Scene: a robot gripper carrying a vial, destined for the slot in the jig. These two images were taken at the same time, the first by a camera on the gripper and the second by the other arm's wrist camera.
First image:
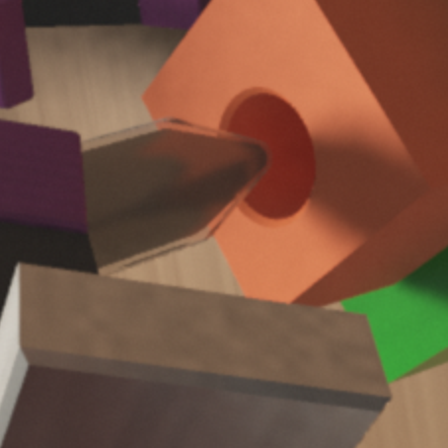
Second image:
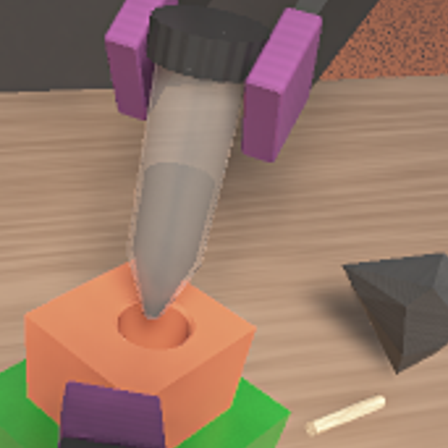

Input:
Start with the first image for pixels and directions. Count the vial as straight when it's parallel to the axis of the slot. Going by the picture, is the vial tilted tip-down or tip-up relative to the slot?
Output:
tip-up
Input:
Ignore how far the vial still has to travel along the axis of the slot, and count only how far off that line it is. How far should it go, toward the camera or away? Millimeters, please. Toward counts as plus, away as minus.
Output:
-1.2 mm
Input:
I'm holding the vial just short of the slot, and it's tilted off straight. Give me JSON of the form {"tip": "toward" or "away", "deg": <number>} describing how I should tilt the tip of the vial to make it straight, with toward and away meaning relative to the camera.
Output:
{"tip": "toward", "deg": 3}
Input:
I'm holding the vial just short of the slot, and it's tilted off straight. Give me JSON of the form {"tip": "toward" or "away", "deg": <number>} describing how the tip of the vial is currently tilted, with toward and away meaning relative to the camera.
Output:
{"tip": "away", "deg": 3}
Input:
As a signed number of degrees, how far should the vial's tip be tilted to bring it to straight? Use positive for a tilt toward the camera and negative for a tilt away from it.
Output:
+3°
